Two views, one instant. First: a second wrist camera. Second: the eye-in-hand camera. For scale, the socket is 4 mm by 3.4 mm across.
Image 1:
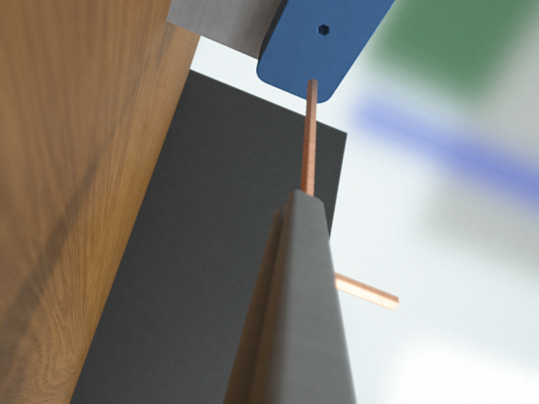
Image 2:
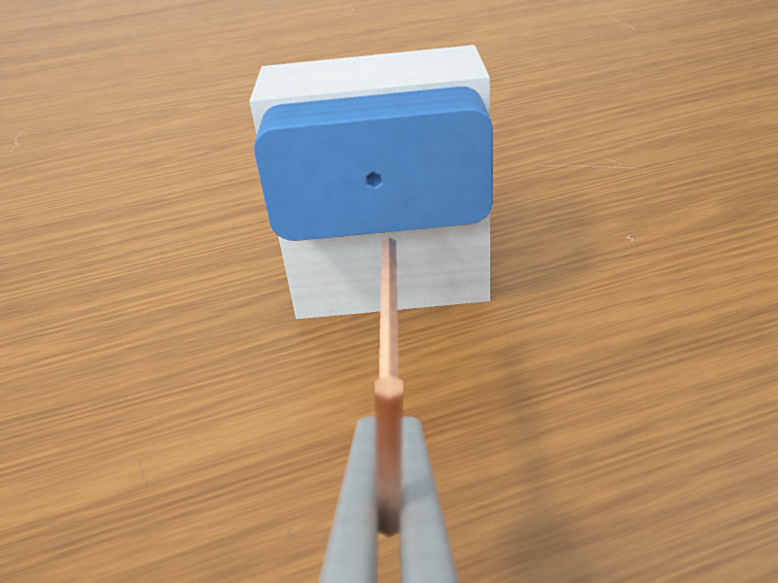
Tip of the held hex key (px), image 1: (312, 82)
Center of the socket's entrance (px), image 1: (323, 30)
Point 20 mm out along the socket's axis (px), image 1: (321, 65)
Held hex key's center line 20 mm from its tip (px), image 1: (310, 125)
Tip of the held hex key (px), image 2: (389, 243)
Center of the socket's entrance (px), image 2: (373, 180)
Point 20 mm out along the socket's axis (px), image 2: (375, 223)
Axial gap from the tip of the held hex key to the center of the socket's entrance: 26 mm
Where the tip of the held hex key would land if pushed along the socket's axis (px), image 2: (384, 184)
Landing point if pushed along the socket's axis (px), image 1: (316, 35)

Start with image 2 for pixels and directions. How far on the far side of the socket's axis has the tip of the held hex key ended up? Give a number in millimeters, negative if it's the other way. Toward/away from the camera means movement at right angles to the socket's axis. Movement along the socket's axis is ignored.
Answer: 1

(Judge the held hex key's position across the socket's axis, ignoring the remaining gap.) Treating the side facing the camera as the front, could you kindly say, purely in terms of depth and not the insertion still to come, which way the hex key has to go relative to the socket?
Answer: Toward the front

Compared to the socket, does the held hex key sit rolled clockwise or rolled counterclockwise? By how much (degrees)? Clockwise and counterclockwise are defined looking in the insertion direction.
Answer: 5.0 degrees clockwise

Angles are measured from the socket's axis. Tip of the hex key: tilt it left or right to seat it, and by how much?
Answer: Left by 2.1°

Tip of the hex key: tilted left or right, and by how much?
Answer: Right by 2.1°

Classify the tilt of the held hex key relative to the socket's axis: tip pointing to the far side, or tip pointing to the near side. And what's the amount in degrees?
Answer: 0.0 degrees

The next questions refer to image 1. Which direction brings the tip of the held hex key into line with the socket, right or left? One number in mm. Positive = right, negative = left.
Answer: 2

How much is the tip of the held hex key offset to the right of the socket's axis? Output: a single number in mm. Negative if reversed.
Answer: -2

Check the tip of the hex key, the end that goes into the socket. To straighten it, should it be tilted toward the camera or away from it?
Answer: Toward the camera

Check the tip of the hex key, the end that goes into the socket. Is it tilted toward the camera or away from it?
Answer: Away from it
